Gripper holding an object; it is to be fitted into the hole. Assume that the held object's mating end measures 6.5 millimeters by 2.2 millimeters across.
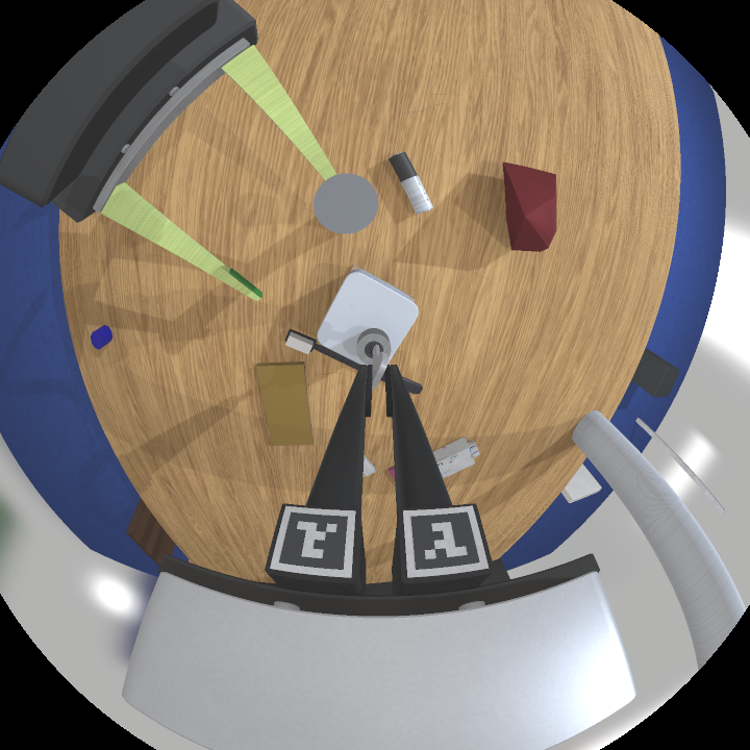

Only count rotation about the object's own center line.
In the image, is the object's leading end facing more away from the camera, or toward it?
Away

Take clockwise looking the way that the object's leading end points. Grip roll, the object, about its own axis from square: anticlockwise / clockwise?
Clockwise
